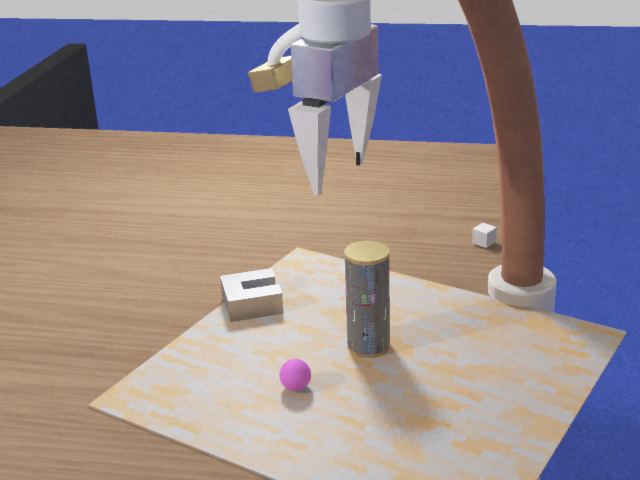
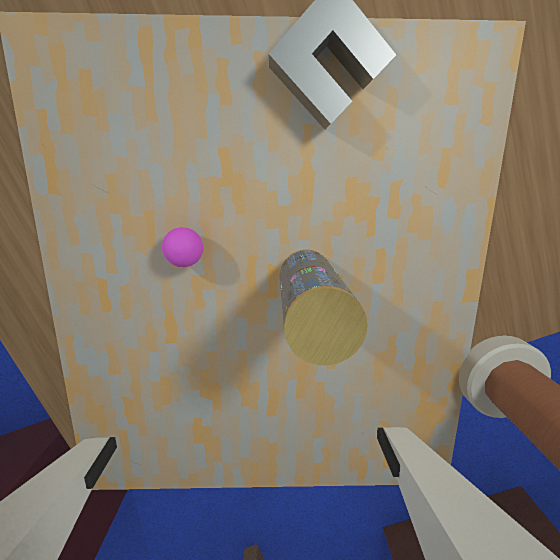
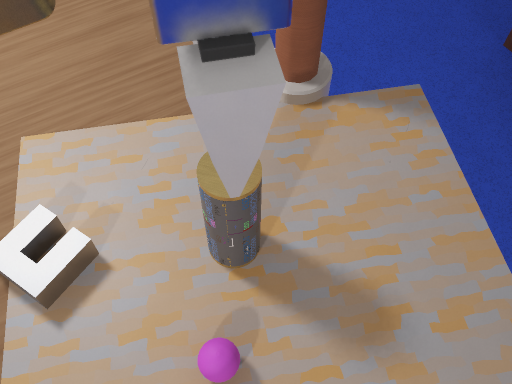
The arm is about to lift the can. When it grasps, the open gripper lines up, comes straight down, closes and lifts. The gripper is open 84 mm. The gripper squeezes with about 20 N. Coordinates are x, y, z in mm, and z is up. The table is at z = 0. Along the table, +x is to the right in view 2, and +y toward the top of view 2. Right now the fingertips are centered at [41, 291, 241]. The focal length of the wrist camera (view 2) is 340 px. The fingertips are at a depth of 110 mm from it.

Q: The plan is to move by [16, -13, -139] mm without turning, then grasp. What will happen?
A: A finger hits the can on the way in.
